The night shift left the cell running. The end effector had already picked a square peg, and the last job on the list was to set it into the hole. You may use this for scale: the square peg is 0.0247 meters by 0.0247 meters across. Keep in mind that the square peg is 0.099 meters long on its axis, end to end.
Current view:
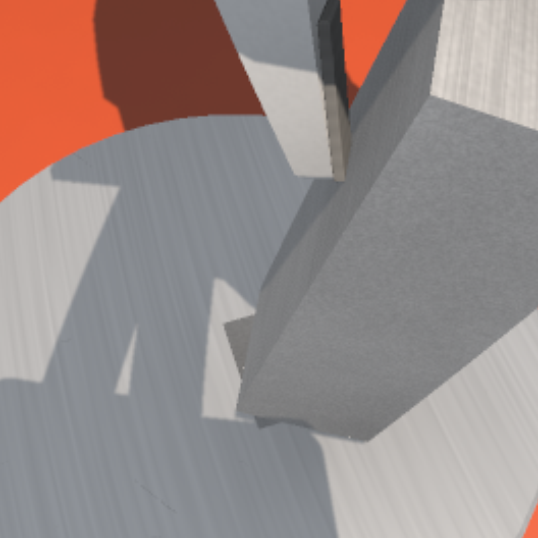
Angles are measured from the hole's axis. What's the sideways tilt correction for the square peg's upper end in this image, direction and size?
Left, 15°

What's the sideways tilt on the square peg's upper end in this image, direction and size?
Right, 15°

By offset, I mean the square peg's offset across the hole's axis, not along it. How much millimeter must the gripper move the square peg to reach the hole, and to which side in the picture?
2.5 mm to the left

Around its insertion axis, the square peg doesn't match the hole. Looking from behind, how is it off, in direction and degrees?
Clockwise by 28°

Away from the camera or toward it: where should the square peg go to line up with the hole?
Away from it

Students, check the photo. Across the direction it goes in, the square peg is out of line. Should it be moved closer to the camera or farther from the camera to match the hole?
Farther

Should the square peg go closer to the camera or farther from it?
Farther

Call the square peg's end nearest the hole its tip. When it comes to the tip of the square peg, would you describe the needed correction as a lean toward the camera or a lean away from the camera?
Toward

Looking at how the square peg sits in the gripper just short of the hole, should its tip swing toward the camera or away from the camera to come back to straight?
Its tip should swing 12° toward the camera.

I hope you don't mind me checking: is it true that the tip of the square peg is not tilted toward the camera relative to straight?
Yes
